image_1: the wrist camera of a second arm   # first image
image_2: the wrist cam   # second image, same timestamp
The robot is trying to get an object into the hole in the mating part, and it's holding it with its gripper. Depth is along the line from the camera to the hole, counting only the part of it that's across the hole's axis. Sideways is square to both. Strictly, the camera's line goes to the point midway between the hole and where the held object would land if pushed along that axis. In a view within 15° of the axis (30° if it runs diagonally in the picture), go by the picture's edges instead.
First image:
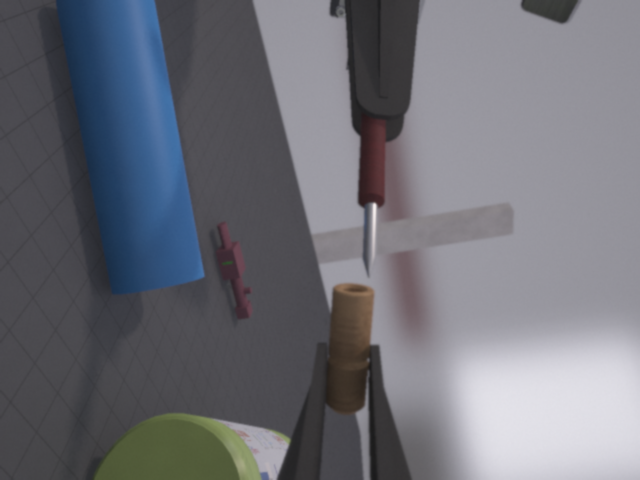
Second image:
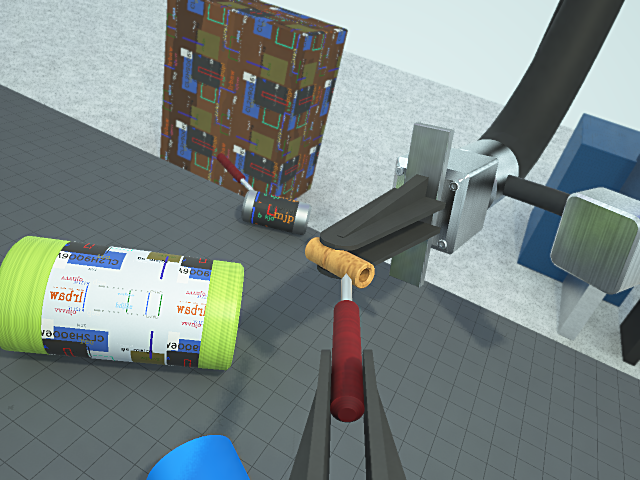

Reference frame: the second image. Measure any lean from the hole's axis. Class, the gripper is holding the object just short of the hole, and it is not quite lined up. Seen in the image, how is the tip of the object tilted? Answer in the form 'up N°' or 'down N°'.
up 23°
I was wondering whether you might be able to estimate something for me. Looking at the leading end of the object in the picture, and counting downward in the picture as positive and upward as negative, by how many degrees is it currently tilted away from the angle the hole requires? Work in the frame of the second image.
-23°
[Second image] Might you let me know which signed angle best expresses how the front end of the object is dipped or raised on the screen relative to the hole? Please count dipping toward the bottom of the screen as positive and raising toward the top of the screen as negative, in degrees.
-23°
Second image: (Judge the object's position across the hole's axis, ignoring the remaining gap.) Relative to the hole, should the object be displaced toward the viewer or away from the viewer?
Away from the viewer
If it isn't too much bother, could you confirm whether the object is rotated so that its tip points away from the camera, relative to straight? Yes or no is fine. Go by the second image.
Yes
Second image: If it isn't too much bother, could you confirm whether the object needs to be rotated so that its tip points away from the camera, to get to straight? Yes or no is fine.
No
